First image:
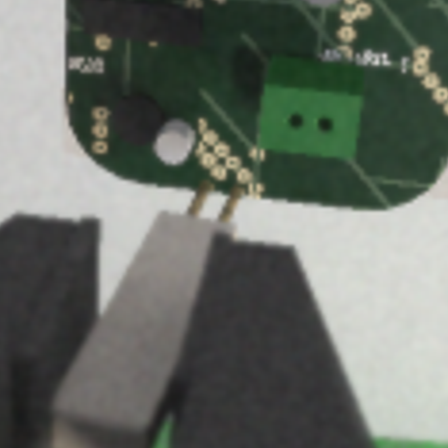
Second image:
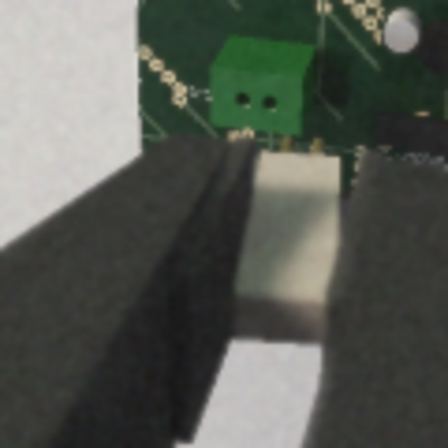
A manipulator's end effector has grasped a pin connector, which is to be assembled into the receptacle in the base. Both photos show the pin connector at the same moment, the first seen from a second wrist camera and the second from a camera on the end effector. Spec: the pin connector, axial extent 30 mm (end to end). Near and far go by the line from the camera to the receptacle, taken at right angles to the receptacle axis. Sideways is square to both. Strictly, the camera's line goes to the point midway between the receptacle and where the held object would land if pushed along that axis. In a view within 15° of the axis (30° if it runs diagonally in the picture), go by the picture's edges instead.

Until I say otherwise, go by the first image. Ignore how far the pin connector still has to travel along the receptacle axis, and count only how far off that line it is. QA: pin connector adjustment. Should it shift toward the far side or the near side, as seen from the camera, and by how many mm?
Near side, 2.7 mm

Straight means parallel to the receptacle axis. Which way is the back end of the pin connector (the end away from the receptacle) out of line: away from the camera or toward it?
Away from the camera

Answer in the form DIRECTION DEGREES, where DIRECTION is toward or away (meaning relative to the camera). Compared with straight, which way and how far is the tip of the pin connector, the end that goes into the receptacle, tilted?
toward 7

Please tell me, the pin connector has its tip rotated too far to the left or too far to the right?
Too far to the right.

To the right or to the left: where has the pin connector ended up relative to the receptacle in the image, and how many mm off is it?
To the left, 6.0 mm

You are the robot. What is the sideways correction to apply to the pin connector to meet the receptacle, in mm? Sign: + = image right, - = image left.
+6.0 mm
